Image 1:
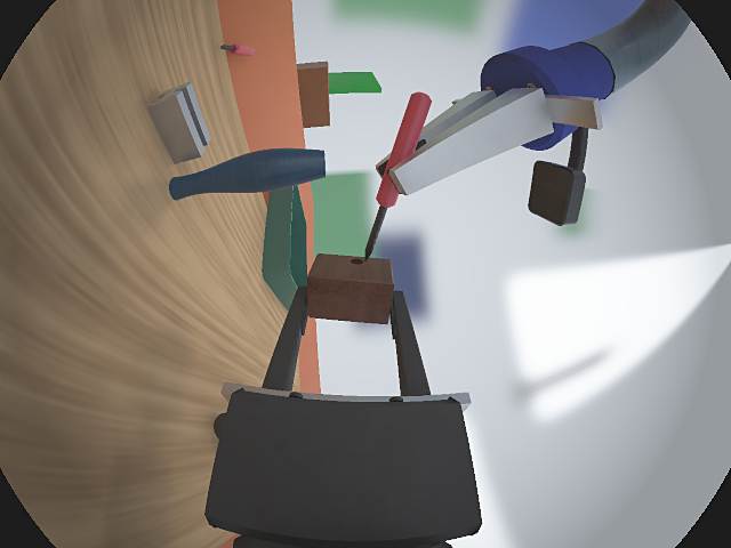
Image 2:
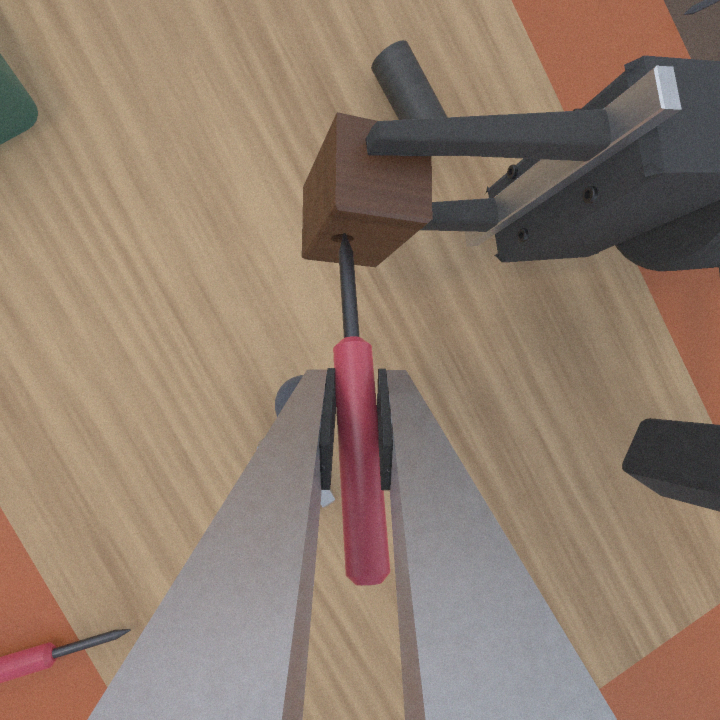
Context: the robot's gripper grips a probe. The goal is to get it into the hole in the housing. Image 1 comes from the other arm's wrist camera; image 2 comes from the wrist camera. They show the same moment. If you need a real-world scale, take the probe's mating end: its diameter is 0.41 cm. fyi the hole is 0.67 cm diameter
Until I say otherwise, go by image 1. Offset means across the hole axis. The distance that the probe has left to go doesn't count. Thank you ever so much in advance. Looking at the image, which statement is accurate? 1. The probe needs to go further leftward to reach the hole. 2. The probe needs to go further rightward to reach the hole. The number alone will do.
1

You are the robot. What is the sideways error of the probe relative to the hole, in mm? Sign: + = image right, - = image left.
+4.3 mm

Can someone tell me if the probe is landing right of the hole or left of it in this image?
It's landing right of it.

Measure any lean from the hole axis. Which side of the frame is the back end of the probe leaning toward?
Right

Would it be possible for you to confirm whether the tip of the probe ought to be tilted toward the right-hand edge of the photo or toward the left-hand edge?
It ought to be tilted toward the right-hand edge.

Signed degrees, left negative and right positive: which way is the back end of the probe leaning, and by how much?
+12°
